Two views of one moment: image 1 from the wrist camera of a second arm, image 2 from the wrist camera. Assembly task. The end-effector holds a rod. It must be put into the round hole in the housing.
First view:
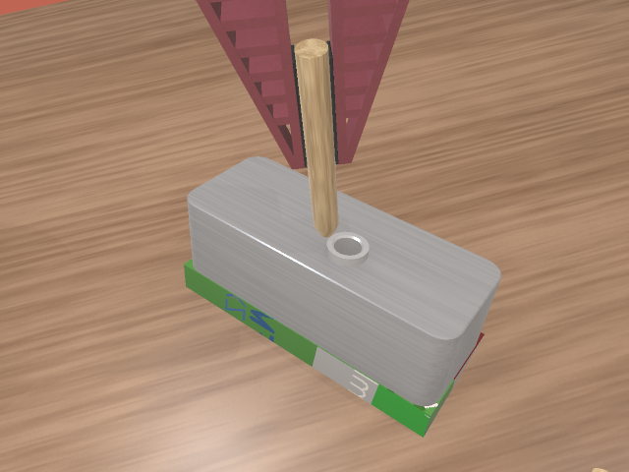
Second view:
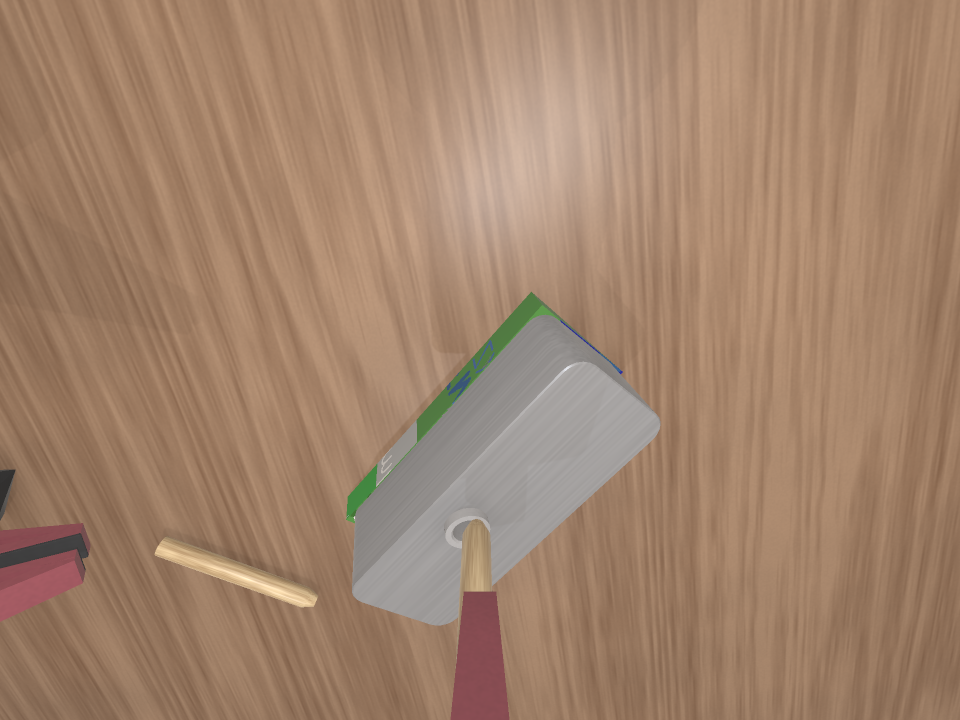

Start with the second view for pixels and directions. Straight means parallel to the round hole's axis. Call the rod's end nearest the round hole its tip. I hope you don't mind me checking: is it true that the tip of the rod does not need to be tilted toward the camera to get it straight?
No
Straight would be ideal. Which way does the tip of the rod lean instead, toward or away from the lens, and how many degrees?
Away from the lens, 11°
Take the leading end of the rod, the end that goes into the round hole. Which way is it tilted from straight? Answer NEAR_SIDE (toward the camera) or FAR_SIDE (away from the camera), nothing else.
FAR_SIDE
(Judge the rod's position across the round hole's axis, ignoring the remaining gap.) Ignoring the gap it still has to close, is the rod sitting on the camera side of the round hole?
Yes
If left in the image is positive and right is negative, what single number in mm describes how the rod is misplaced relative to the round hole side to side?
-2.3 mm
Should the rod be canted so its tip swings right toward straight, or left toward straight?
Left
